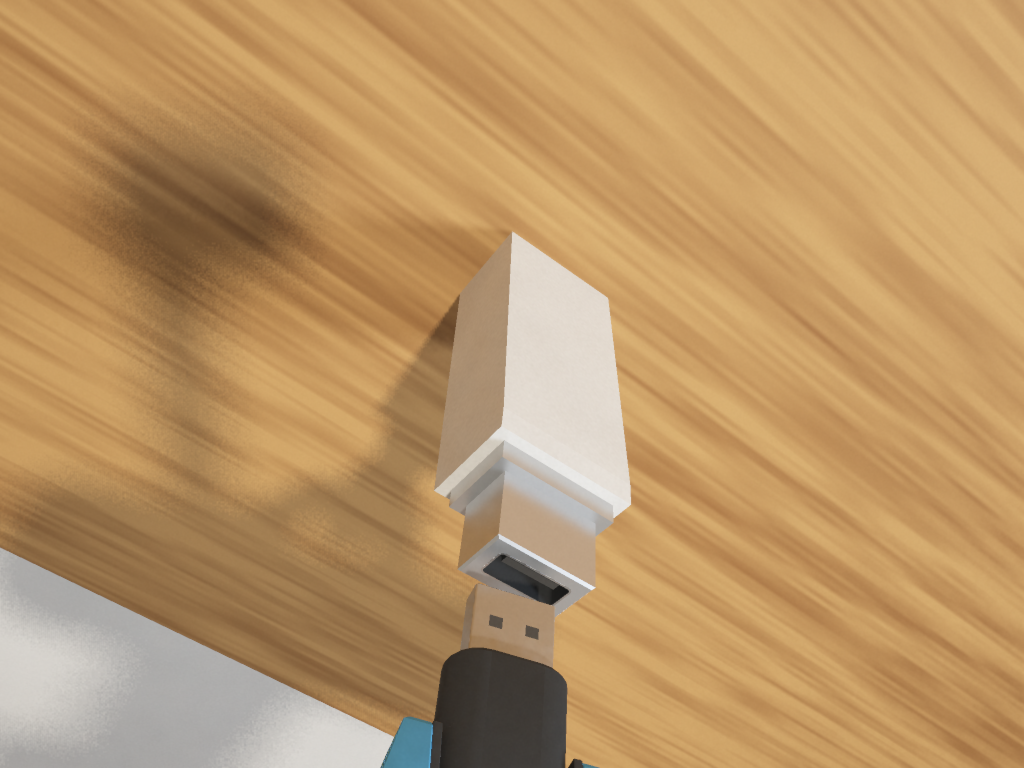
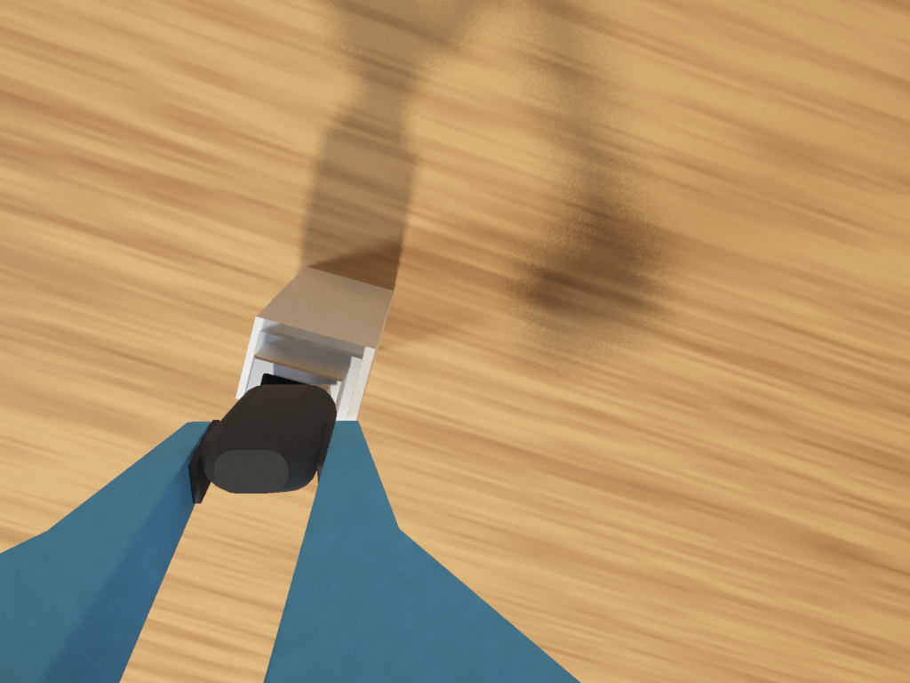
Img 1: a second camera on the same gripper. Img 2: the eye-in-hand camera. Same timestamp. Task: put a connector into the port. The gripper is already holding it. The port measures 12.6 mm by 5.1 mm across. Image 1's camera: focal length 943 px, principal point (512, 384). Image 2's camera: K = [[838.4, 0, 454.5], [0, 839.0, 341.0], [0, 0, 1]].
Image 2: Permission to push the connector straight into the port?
Not yet. Turn the connector 15.9 deg clockwise, as seen from its tail end. Shift the connector 1.9 mm to the left and 0.5 mm toward the bottom of the picture. Then push it straight in.
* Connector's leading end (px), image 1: (510, 602)
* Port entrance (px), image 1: (526, 580)
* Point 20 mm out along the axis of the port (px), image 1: (517, 703)
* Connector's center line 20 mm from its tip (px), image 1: (500, 731)
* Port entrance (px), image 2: (292, 393)
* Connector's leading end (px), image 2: (298, 395)
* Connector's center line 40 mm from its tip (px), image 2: (254, 466)
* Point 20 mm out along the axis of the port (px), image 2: (273, 422)
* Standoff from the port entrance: 4.2 mm
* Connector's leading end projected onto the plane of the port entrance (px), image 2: (302, 390)
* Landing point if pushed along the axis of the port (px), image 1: (512, 579)
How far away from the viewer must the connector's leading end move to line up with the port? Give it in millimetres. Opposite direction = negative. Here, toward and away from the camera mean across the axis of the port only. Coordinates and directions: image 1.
0.1
